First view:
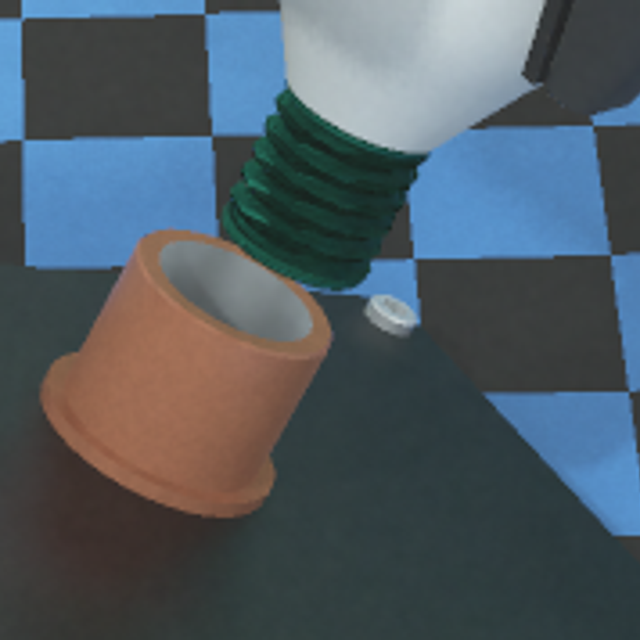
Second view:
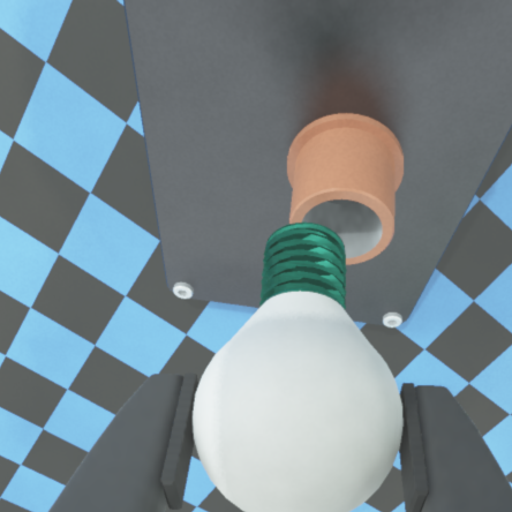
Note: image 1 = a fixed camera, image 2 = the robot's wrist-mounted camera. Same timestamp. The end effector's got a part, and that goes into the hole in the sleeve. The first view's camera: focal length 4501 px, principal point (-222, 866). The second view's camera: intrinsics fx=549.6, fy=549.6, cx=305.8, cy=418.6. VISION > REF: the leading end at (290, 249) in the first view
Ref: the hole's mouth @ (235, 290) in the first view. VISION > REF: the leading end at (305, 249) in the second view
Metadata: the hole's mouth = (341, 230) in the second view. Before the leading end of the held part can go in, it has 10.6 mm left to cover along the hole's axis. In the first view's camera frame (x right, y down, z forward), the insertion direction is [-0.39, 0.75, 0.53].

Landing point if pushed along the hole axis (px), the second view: (308, 210)
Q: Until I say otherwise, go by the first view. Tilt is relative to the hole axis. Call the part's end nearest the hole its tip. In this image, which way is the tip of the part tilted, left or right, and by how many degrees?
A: Right, 2 degrees
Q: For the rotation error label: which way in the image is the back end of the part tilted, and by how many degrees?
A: Left, 2°
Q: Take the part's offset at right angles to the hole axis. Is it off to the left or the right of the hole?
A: right
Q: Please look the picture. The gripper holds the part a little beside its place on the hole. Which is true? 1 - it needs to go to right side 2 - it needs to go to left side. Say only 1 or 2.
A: 2
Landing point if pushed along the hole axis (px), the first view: (244, 332)
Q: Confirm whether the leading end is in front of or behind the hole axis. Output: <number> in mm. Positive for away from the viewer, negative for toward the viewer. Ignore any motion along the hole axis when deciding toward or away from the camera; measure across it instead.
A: -8.5
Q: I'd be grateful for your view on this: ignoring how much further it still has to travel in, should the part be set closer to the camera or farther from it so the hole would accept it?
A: farther
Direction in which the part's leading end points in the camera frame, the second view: [0.03, -0.91, 0.41]
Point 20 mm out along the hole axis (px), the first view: (322, 133)
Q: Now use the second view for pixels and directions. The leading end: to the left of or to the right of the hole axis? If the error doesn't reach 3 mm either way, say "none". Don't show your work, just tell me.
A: Left
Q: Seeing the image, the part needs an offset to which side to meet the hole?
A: The right
